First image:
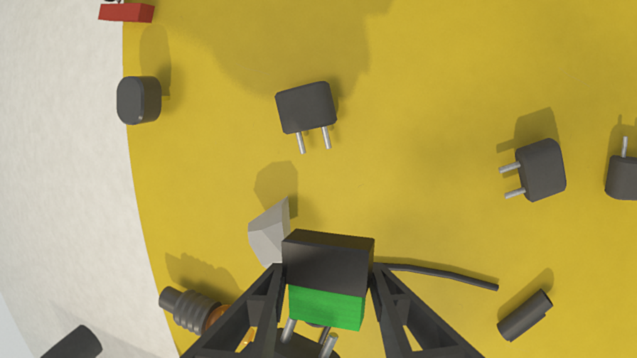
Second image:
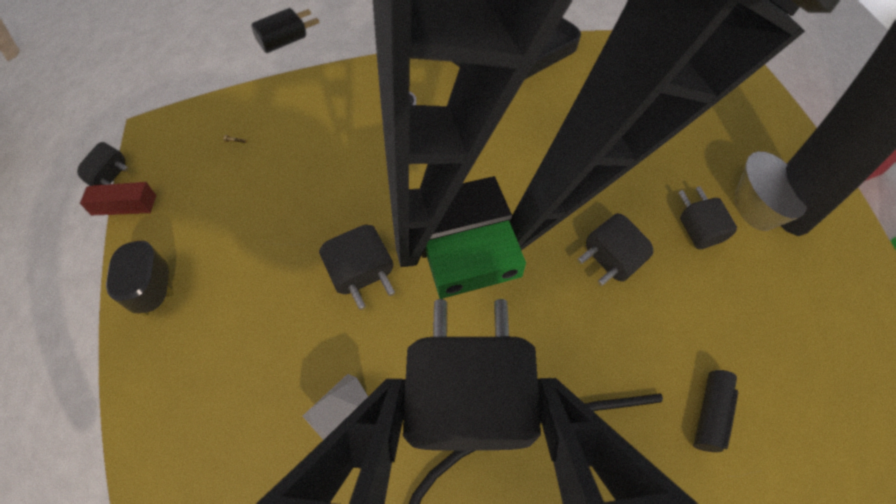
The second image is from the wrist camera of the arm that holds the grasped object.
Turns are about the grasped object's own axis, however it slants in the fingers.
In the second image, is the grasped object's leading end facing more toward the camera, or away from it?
away
